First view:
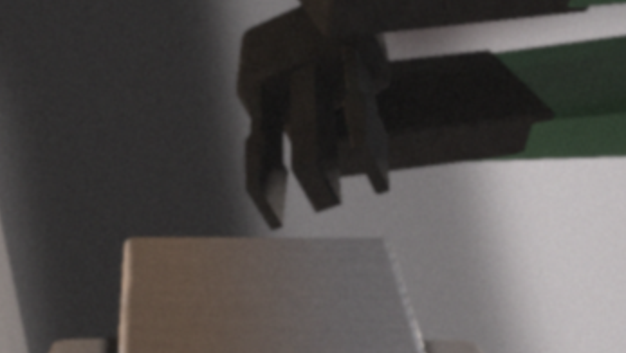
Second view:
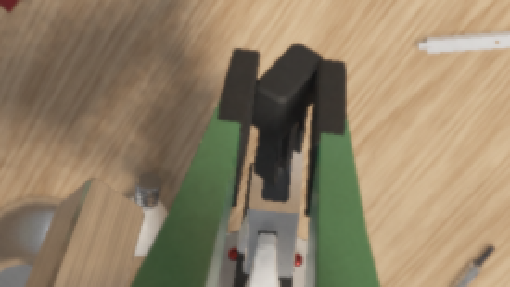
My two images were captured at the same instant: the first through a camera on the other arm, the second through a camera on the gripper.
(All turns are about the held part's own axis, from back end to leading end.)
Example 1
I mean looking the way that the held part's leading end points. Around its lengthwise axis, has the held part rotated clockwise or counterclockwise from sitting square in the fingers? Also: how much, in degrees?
28.6° clockwise
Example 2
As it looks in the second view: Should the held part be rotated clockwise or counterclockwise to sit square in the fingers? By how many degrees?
28.6° counterclockwise
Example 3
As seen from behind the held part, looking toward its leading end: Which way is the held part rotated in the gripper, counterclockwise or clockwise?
clockwise
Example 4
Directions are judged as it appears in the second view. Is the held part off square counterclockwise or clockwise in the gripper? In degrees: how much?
28.6° clockwise
